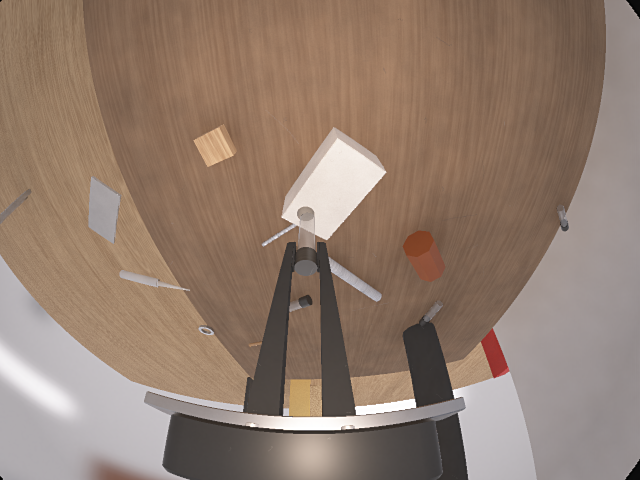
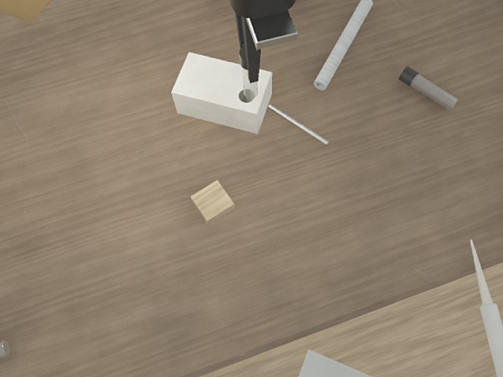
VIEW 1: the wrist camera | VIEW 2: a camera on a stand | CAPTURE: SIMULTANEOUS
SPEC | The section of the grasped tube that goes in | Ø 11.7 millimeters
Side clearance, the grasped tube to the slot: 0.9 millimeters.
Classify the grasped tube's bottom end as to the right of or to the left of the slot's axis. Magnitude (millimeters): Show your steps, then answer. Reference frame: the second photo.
Tip at (250, 93), slot at (246, 95)
Gap along the axis ≈ 0.1 mm
Pushed straight in, it lands at (250, 93)
Its miss has a component of 4.3 px to the right
Scale that way ≈ 1.21 px/mm
Offset = 4.3 / 1.21 = 3.6 mm
Final answer: 3.6 mm right
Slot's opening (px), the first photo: (305, 214)
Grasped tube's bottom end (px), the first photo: (307, 218)
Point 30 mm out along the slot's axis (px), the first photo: (304, 239)
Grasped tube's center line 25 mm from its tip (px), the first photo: (306, 238)
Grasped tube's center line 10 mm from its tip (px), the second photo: (250, 86)
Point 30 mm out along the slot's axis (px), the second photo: (245, 74)
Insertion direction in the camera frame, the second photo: [0.03, 0.40, 0.92]
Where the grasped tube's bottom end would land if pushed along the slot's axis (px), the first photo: (307, 218)
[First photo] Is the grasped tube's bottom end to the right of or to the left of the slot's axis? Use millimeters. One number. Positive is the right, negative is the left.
1.6
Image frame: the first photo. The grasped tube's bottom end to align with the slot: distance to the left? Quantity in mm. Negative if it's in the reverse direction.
1.6
